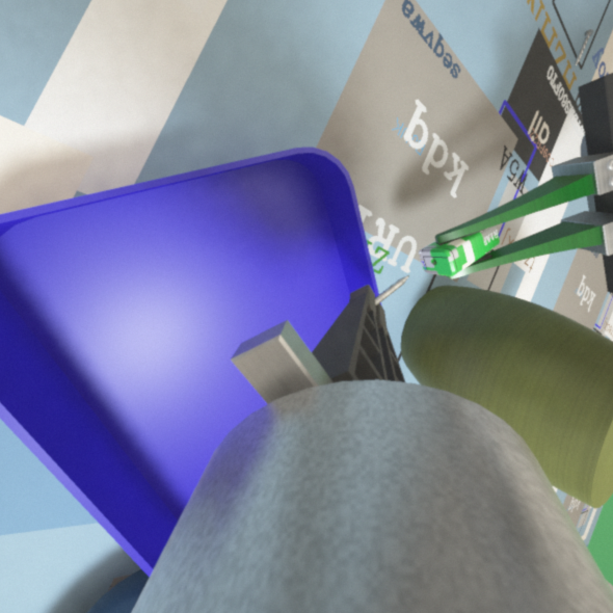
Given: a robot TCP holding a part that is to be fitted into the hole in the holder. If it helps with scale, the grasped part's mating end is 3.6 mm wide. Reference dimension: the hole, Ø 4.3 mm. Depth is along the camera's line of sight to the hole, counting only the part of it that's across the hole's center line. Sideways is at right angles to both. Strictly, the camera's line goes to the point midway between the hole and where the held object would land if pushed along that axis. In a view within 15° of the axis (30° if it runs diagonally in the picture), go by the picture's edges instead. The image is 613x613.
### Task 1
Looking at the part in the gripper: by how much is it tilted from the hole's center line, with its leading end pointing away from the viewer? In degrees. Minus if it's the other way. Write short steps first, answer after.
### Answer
If it were straight, the part would be seen about 55° from end-on
It's seen about 68° from end-on
Its back end leans 68 - 55 = 13° away from the viewer, so its leading end points toward the viewer
Final answer: -13

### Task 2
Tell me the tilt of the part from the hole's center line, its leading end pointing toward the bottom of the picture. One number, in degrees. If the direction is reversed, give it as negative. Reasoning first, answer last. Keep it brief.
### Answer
Leading end at (409, 275)
20 mm back along its center line: (380, 298)
If it were straight, that would be at (380, 292)
The difference has a component of 4.1 px toward the bottom of the picture
At about 2.03 px/mm, that's 4.1 / 2.03 = 2.0 mm
Its back end leans asin(2.0 / 20) = 6° that way, so its leading end points toward the top of the picture
Final answer: -6

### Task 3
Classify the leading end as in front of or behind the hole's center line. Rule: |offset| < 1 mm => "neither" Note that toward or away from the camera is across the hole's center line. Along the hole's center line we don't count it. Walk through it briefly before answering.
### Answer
Leading end at (409, 275), hole at (433, 261)
Gap along the axis ≈ 14.9 mm
Pushed straight in, it lands at (428, 263)
Its miss has a component of 5.5 px away from the viewer
Scale that way ≈ 1.19 px/mm
Offset = 5.5 / 1.19 = 4.6 mm
Final answer: behind

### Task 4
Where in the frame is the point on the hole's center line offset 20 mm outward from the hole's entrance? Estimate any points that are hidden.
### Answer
(407, 278)

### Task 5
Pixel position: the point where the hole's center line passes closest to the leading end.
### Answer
(414, 273)
